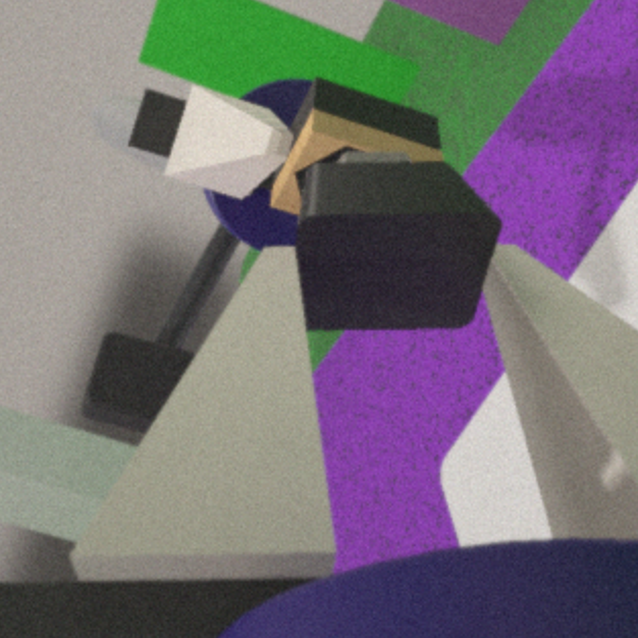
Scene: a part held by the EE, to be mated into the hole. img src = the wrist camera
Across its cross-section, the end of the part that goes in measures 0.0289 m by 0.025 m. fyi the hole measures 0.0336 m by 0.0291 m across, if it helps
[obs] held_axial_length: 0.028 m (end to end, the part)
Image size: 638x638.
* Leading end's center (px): (369, 190)
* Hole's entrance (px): (353, 191)
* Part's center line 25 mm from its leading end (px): (388, 265)
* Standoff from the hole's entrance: 13.5 mm
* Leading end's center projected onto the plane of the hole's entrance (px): (368, 152)

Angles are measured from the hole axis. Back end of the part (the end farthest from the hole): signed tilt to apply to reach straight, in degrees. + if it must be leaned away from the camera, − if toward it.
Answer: 7°

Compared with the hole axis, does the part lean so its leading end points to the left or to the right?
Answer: Left

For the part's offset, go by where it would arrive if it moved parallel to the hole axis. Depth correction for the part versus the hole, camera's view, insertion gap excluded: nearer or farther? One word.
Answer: farther

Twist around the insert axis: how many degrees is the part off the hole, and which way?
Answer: 18°, counterclockwise

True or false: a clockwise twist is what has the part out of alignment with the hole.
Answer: False
